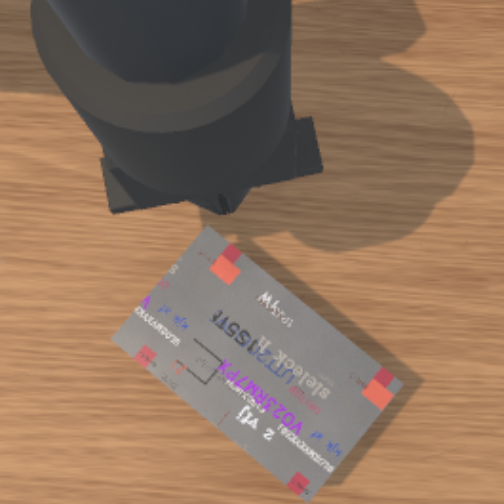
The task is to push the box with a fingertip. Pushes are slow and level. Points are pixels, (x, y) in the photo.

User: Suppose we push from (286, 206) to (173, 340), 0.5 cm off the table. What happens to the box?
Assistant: It slides, and turns counterclockwise by about 40° (seen from above).
